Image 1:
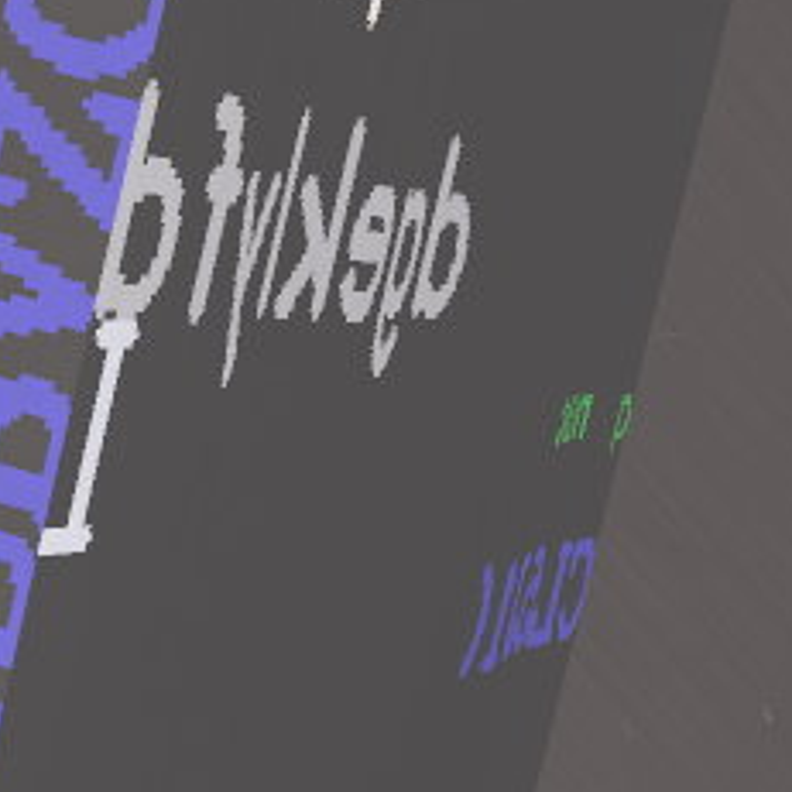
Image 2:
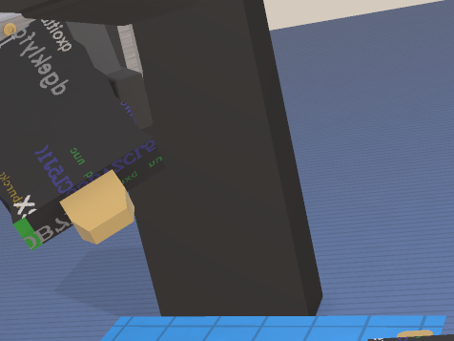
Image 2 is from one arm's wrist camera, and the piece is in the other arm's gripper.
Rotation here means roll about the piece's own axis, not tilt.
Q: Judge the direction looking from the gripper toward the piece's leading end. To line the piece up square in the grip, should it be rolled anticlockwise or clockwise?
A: Anticlockwise
